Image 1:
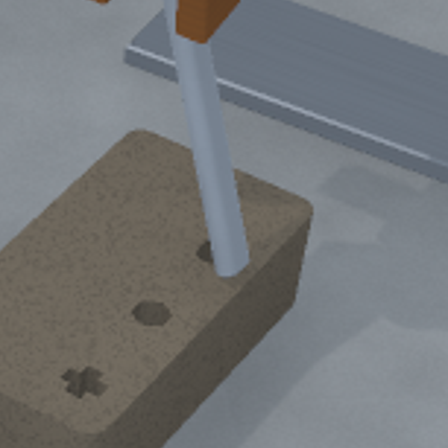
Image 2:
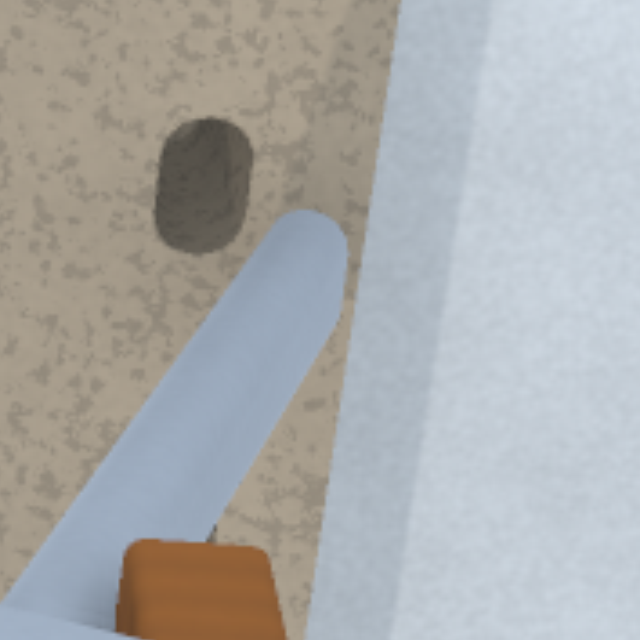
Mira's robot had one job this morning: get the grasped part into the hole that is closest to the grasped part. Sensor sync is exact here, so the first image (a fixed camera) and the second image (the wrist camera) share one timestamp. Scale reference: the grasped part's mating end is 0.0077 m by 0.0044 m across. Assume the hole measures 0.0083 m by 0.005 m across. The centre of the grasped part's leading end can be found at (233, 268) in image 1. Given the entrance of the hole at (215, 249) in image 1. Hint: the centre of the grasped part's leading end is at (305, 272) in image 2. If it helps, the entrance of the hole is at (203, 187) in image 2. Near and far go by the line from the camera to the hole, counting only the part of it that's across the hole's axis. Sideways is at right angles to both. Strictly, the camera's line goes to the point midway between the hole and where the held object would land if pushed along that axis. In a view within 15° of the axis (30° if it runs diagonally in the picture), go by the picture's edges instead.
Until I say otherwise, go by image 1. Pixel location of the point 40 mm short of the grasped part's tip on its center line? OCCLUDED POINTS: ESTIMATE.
(194, 66)

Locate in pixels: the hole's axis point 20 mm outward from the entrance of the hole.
(230, 163)

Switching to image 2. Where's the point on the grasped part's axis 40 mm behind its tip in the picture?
(127, 542)

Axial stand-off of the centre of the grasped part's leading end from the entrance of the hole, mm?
1 mm

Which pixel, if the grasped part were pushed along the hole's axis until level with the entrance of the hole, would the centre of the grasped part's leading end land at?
(301, 263)

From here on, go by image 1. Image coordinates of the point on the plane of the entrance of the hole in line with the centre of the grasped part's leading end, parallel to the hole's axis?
(232, 273)

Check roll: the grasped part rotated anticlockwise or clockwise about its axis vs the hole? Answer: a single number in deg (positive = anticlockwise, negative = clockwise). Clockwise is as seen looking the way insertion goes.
0.9

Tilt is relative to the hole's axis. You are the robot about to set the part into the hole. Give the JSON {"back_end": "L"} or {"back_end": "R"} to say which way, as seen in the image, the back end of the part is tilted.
{"back_end": "L"}

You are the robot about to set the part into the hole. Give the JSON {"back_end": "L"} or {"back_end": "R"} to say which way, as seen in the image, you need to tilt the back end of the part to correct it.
{"back_end": "R"}

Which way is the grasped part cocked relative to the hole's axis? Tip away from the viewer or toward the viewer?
toward

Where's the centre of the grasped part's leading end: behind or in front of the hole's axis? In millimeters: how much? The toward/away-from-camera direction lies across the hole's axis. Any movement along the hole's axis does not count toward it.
in front, 6 mm

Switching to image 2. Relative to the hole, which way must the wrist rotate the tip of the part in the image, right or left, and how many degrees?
Left, 17.4 degrees

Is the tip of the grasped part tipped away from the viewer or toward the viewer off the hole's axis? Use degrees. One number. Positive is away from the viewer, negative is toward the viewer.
12.6
